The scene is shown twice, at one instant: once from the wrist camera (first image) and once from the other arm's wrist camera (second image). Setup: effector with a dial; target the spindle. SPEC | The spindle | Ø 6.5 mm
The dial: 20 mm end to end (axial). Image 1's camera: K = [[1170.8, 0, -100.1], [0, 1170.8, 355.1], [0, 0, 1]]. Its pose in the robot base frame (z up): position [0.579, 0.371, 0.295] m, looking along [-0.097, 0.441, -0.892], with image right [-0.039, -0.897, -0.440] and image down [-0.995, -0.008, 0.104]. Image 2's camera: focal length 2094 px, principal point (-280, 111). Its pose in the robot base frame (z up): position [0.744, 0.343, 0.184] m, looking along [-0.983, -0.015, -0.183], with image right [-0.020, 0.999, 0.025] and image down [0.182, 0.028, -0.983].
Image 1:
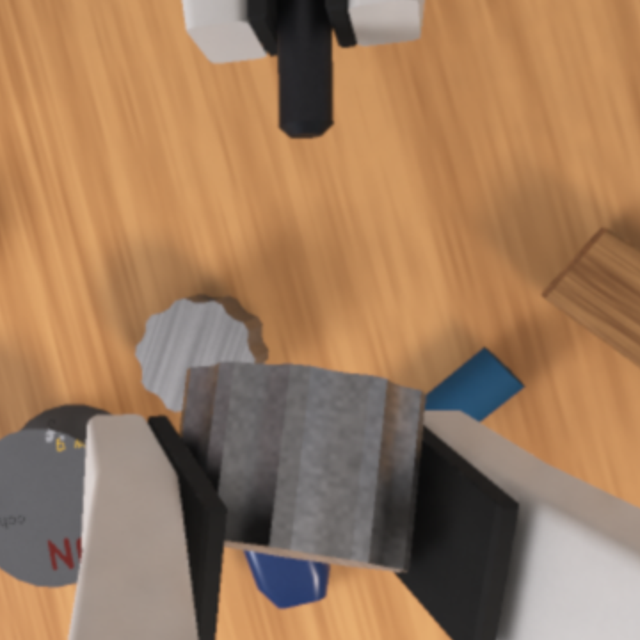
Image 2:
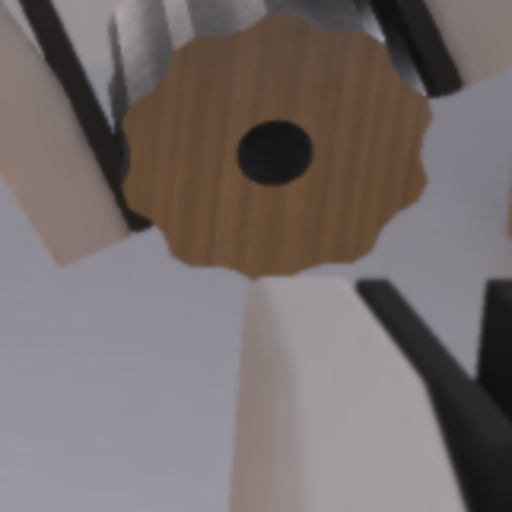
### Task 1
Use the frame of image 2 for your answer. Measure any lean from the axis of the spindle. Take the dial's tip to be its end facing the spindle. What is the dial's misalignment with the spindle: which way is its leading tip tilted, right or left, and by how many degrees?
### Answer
Left, 6 degrees
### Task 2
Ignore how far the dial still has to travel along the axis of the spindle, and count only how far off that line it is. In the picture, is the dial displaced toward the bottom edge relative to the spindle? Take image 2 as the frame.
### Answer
No
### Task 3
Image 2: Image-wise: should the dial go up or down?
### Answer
Down
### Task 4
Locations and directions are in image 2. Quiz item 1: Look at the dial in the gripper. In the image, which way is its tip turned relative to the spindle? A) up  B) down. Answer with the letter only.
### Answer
B
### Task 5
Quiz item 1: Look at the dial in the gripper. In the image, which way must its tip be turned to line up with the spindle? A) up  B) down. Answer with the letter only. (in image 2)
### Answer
A
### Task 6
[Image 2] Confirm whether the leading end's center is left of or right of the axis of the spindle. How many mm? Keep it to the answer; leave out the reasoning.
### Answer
0 mm
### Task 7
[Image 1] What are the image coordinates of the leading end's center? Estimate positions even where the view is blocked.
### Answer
(302, 385)
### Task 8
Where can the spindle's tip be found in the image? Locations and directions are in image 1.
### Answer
(306, 136)
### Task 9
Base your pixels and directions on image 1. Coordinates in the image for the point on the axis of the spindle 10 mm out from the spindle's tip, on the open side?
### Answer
(307, 216)
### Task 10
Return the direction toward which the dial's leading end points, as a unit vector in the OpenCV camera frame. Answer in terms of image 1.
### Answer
[0.16, -0.98, 0.15]
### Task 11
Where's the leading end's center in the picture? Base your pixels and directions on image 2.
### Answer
(274, 153)
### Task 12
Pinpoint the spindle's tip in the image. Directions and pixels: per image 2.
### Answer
(369, 327)
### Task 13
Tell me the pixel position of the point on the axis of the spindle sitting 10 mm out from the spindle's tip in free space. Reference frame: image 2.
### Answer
(332, 279)
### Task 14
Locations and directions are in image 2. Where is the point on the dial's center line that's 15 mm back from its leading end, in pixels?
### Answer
(254, 77)
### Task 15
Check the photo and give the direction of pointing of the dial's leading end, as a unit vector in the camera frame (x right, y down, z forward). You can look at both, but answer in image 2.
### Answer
[-0.10, 0.47, -0.88]
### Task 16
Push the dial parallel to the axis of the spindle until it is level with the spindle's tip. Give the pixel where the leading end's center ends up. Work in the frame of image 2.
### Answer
(379, 279)
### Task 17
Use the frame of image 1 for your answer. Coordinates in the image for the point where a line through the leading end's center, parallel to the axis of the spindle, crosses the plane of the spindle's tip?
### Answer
(299, 130)
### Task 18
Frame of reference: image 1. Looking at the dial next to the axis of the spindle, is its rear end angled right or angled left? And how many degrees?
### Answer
7° left
